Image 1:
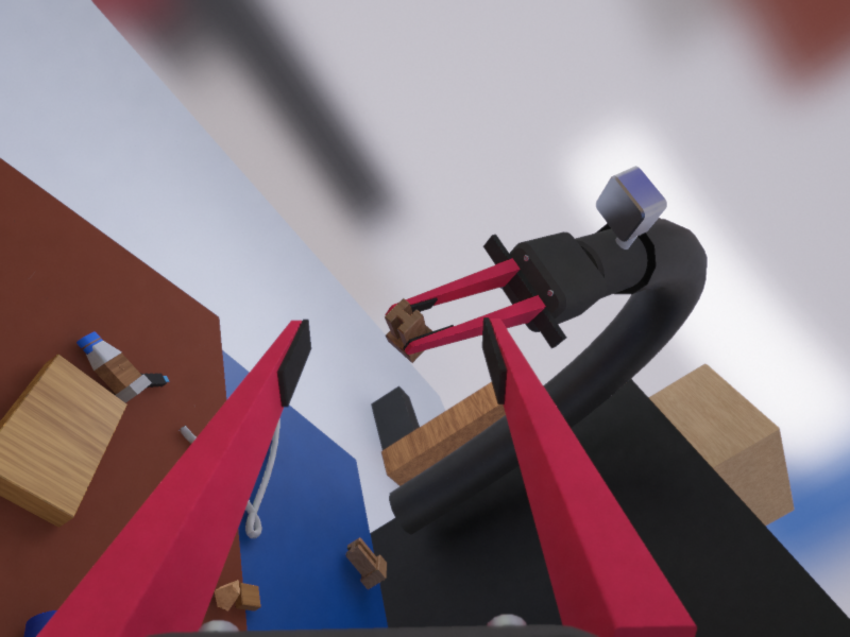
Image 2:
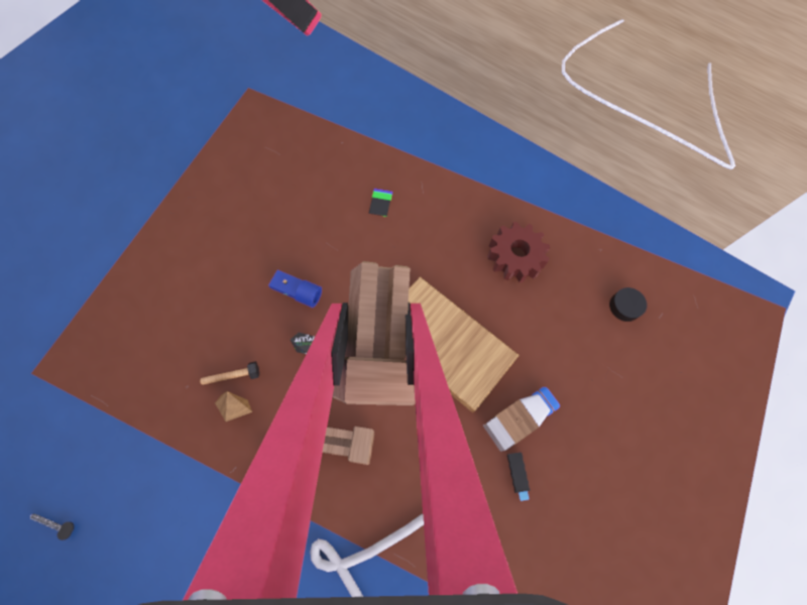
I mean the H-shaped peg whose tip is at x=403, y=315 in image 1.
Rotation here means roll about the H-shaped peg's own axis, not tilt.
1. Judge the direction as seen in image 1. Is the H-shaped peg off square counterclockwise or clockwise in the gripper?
Counterclockwise
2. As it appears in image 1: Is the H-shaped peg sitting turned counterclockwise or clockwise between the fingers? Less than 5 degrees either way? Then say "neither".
Counterclockwise
